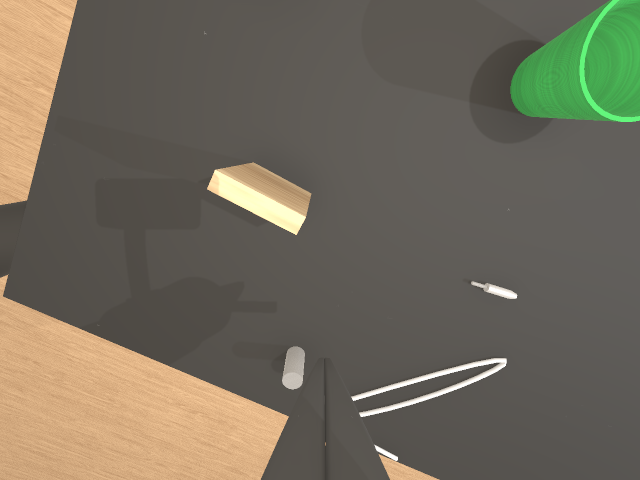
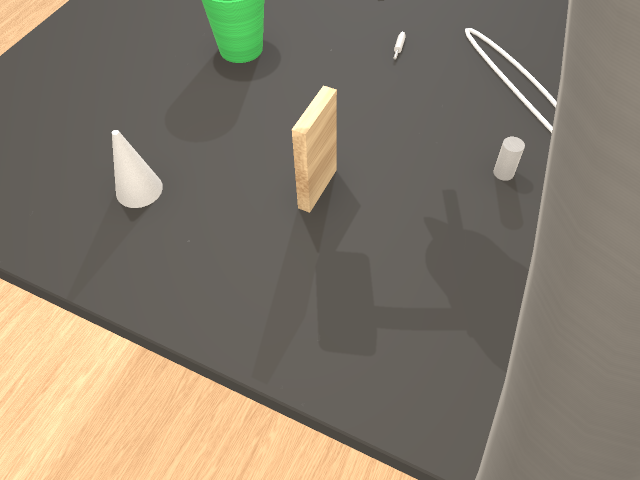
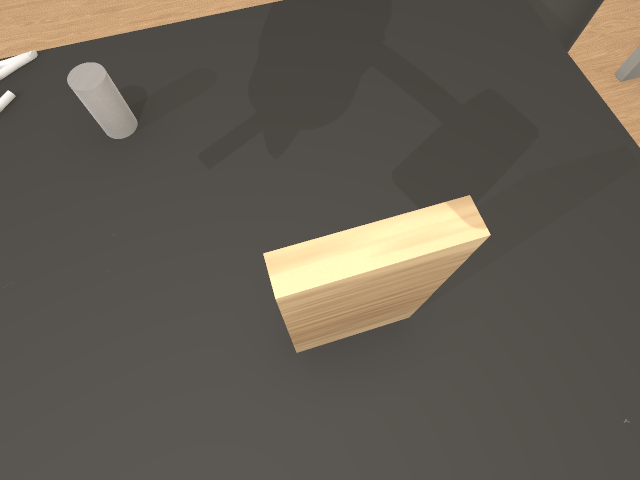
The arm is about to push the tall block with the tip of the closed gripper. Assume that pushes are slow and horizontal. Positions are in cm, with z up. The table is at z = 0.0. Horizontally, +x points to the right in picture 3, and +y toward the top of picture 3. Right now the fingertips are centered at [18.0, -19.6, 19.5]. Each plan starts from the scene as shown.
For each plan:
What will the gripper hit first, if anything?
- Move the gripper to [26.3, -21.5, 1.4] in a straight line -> The tall block
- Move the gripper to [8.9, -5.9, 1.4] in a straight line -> The steel cylinder
